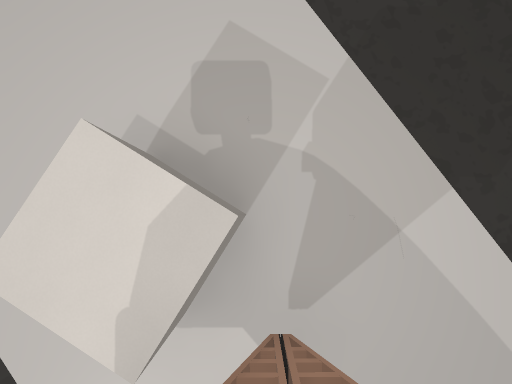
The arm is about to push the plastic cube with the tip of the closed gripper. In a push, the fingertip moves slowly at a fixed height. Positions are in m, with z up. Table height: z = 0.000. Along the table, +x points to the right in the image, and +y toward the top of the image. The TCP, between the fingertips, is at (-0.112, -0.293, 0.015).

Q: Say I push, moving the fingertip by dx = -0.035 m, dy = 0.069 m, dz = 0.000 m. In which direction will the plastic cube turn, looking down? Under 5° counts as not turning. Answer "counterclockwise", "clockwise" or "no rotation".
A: counterclockwise

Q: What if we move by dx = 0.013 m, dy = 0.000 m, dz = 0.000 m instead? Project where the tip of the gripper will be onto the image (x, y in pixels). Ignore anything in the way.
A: (307, 343)
